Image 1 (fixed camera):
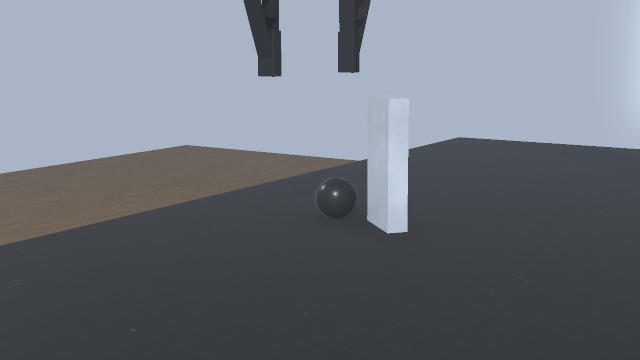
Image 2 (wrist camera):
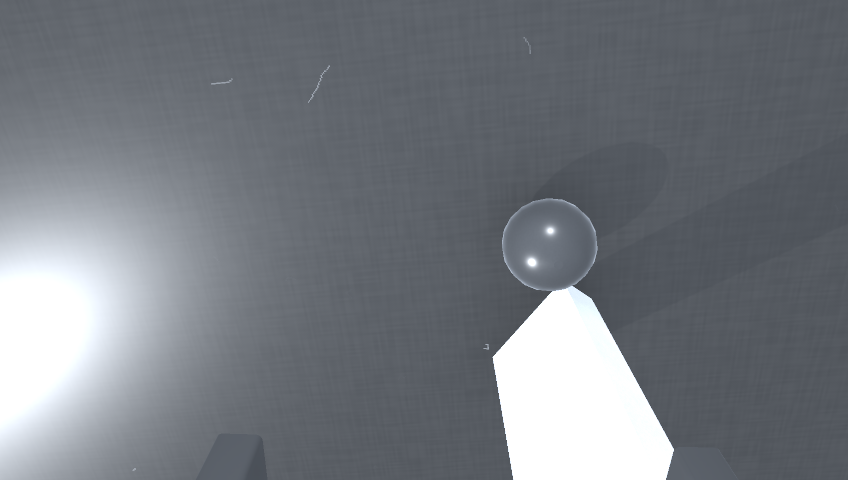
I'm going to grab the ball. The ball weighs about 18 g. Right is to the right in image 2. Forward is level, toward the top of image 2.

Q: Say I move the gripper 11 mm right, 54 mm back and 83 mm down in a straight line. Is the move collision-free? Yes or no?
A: No
